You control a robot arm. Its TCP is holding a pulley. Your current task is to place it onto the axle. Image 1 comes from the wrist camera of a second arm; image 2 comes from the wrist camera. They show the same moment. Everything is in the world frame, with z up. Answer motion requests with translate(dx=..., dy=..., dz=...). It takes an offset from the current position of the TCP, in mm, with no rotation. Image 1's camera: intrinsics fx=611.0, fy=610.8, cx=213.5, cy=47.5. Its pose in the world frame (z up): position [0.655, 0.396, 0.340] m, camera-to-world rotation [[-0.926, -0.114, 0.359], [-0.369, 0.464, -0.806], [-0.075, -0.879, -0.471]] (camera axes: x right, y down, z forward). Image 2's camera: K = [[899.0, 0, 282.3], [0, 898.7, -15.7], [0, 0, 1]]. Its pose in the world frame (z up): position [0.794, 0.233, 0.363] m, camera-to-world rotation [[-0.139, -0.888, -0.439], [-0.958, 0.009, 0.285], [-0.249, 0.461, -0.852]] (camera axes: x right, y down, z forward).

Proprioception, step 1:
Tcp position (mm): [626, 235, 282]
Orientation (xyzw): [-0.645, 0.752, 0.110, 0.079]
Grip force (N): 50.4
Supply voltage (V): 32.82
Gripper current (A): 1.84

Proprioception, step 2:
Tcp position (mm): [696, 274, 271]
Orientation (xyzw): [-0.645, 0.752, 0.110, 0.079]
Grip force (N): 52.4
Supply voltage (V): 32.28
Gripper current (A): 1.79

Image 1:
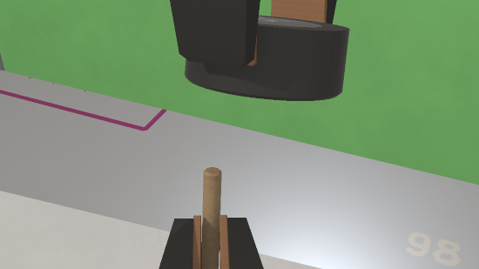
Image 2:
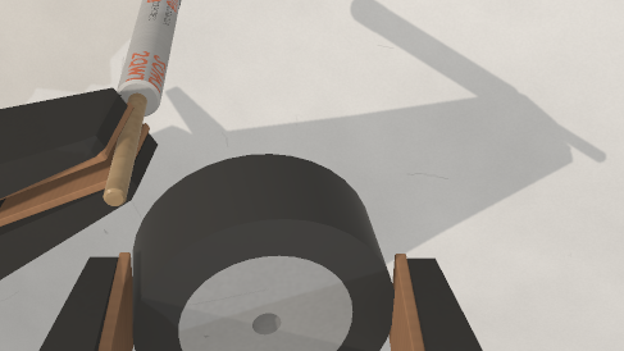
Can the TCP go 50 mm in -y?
translate(dx=0, dy=-50, dz=0)
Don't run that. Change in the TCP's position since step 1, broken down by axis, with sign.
[70, 39, -11]
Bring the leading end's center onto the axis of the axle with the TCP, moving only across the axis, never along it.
translate(dx=3, dy=23, dz=6)
